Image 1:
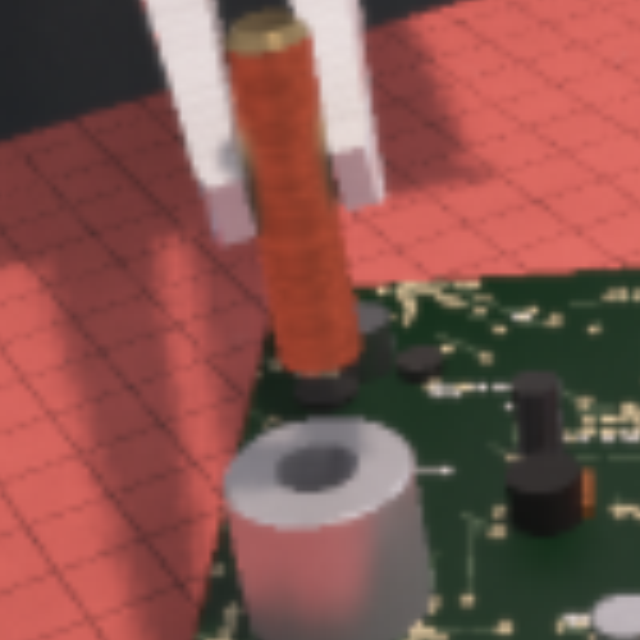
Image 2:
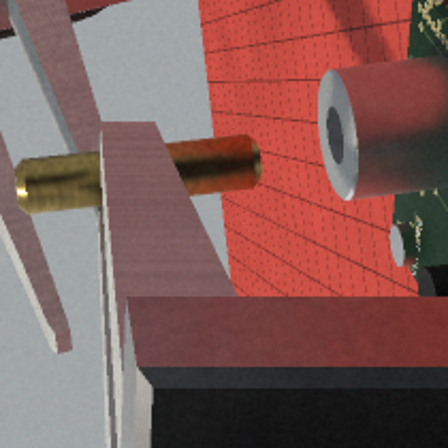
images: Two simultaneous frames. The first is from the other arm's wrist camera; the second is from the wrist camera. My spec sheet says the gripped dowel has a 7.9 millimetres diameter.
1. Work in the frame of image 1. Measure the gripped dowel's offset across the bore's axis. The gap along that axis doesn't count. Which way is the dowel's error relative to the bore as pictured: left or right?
Right
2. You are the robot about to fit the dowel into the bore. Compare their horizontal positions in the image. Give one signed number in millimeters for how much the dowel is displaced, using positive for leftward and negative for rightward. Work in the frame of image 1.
-2 mm
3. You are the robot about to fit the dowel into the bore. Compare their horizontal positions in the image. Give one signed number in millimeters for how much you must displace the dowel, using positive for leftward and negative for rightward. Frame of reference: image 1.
+2 mm
